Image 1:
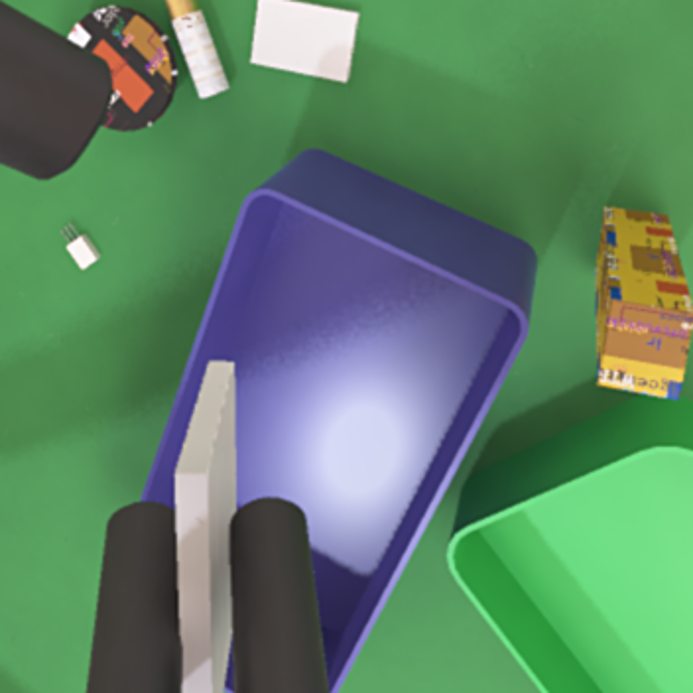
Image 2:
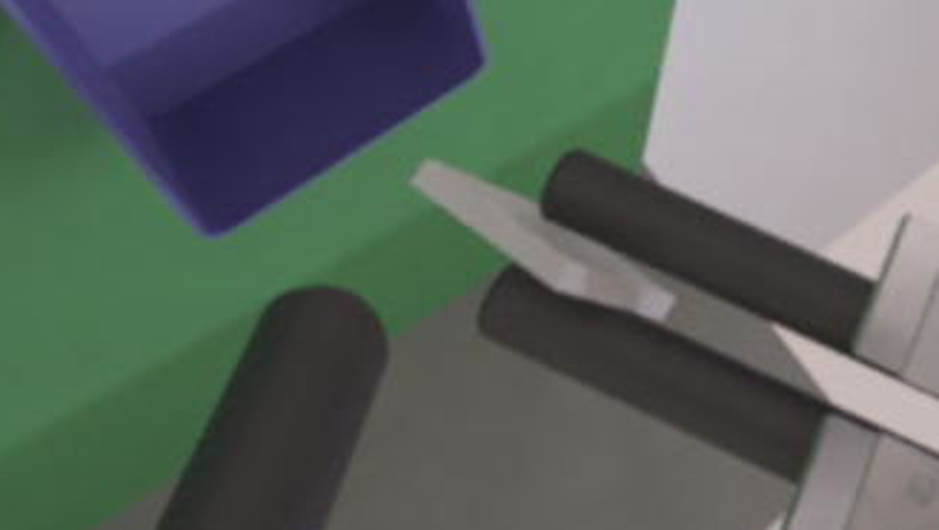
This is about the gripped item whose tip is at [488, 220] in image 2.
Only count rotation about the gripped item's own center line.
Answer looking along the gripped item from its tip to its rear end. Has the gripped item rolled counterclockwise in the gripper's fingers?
No

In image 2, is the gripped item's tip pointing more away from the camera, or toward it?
Toward

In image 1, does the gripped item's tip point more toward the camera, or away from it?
Toward
